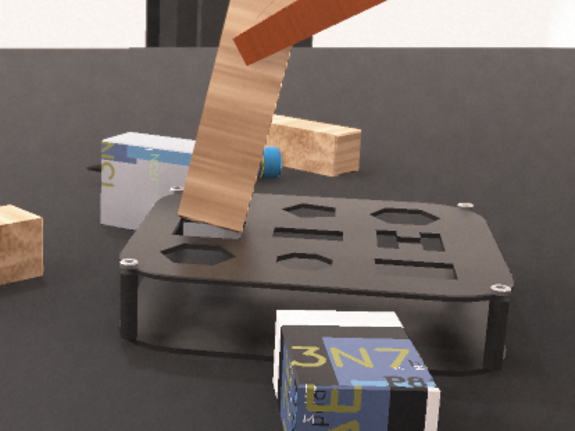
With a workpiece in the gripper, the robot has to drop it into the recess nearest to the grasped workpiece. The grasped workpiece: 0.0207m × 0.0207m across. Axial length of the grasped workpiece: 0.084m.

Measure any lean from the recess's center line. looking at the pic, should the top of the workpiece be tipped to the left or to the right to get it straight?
left
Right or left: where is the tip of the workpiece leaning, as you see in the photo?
left
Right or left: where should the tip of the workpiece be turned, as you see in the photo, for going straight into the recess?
right
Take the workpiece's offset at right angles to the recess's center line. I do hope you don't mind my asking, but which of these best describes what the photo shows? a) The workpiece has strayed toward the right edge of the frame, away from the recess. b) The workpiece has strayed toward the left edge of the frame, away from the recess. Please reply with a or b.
a
